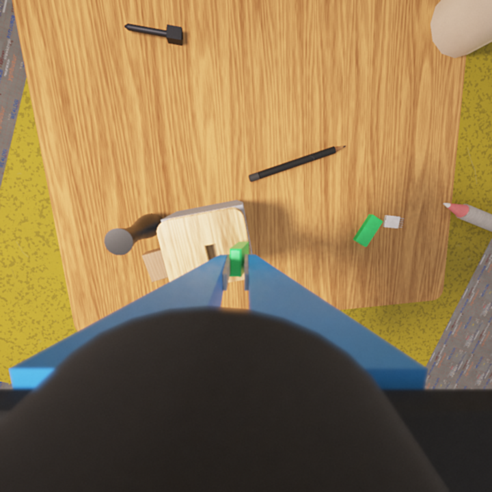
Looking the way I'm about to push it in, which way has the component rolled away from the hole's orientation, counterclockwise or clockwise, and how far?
Clockwise, 10°.

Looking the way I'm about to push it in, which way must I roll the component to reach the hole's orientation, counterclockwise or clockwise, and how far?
Counterclockwise, 10°.

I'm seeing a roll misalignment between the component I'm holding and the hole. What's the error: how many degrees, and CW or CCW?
10° CW

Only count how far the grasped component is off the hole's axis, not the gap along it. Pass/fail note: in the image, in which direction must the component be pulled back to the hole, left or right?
Left

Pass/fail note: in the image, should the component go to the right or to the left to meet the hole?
To the left

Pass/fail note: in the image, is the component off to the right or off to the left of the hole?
Off to the right

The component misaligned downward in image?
No

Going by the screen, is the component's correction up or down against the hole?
The correction is down on the screen.

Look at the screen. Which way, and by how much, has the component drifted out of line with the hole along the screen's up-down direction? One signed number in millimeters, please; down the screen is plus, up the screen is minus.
-3.3 mm

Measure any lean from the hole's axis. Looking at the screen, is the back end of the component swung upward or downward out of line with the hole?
upward

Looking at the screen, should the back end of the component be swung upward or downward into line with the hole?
downward

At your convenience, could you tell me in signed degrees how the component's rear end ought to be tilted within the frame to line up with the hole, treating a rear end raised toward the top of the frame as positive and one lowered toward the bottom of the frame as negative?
-5°

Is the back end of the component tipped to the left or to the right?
left
